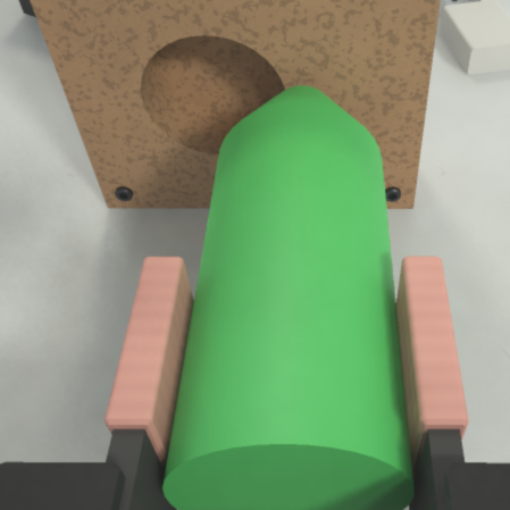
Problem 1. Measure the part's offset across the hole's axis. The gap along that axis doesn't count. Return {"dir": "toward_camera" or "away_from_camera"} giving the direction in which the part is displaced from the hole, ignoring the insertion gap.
{"dir": "toward_camera"}
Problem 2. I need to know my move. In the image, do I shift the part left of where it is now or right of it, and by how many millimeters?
Left of it, 18 mm
